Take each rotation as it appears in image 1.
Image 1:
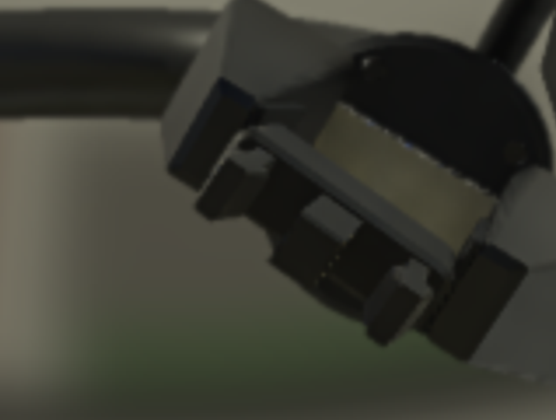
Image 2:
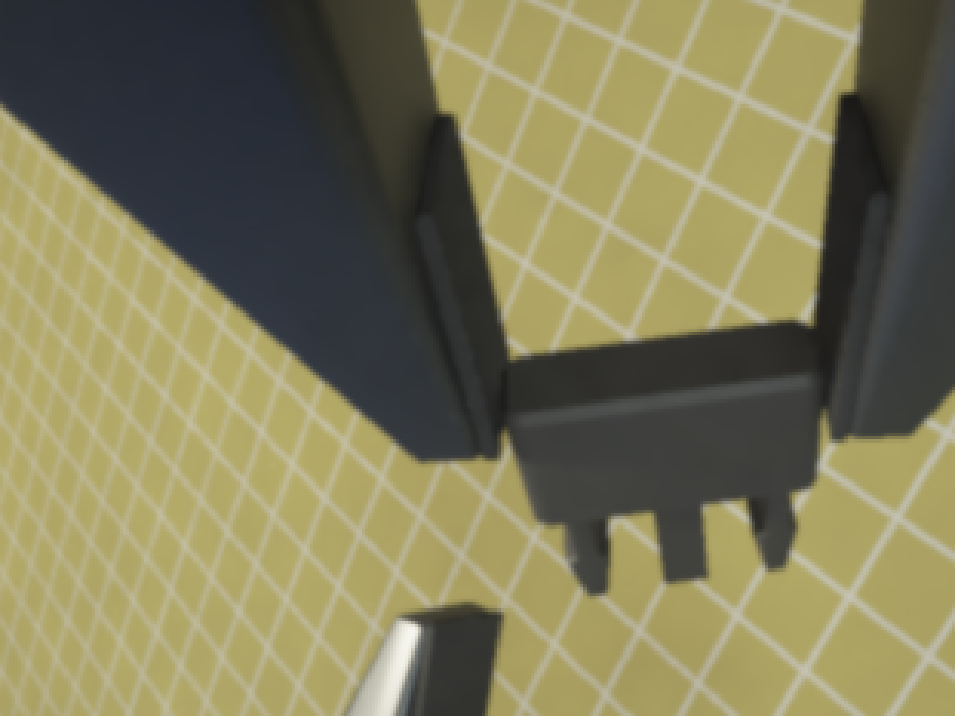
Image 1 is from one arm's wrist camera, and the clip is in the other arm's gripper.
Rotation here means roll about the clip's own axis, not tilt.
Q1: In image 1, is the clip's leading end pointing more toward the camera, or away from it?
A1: Toward
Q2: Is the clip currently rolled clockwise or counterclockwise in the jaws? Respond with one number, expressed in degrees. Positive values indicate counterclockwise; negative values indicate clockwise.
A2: -4.1
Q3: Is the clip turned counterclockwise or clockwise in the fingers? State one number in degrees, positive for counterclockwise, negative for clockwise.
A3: -4.1
